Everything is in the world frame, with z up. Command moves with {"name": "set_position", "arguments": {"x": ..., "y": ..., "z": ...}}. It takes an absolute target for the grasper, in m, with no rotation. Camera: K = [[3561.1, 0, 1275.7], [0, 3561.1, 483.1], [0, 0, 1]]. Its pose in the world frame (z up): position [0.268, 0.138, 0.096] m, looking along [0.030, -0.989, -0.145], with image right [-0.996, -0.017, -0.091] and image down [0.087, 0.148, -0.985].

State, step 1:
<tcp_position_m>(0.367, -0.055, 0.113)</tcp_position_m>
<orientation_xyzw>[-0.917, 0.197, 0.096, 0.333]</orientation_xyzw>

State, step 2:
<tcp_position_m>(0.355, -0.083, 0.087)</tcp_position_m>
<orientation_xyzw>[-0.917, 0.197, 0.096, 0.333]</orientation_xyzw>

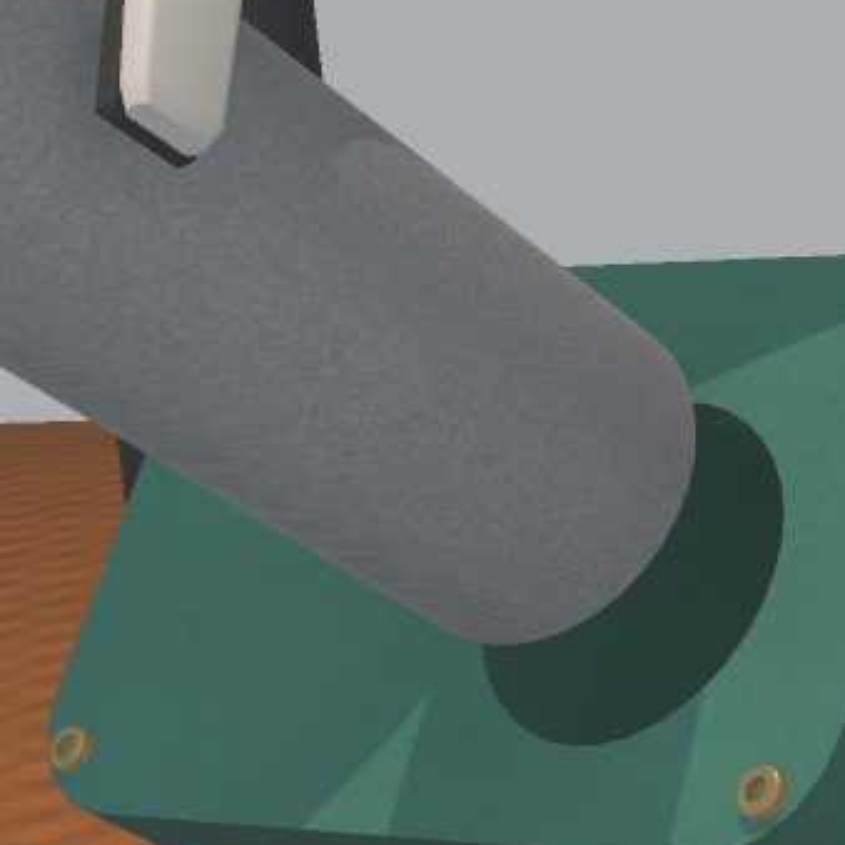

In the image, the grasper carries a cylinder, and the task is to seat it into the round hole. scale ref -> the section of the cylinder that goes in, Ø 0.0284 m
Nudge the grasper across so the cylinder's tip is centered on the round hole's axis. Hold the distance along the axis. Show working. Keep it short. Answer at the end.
Now at (0.355, -0.083, 0.087)
Move by (-0.001, 0.003, -0.003)
x: 0.355 - 0.001 = 0.354
y: -0.083 + 0.003 = -0.080
z: 0.087 - 0.003 = 0.084
So: {"name": "set_position", "arguments": {"x": 0.354, "y": -0.080, "z": 0.084}}
